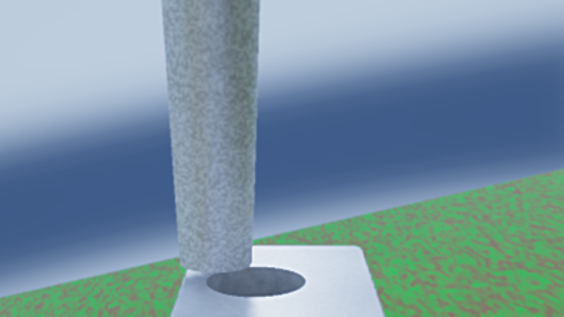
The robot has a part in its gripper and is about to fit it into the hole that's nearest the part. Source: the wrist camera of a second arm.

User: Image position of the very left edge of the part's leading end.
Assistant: [180, 262]

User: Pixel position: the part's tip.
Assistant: [216, 262]

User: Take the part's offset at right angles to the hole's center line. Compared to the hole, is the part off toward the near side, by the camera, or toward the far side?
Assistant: Toward the far side, 3.5 mm.

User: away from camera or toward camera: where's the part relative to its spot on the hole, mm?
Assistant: away from camera, 3.5 mm

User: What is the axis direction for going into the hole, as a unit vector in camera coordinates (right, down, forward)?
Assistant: [0.00, 0.92, 0.39]

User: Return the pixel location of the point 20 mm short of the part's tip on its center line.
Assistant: [213, 136]

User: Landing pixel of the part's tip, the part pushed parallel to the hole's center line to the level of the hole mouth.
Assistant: [216, 275]

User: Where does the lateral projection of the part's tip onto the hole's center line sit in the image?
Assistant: [256, 268]

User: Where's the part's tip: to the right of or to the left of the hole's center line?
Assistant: Left

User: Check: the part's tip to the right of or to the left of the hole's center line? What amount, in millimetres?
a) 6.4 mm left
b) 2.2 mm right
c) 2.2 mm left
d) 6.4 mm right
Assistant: a

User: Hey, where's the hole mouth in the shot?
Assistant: [256, 281]

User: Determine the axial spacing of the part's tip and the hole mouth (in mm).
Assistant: 2.1 mm

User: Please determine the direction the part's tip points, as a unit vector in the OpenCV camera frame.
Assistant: [-0.01, 0.93, 0.38]

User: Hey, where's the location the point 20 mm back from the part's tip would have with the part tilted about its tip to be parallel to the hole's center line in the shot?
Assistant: [212, 136]
